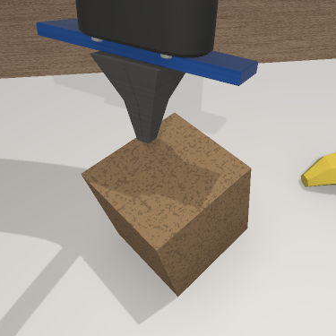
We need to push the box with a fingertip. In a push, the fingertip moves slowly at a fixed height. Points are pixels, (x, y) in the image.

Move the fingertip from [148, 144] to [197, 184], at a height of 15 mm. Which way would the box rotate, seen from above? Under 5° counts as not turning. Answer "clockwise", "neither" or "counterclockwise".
clockwise
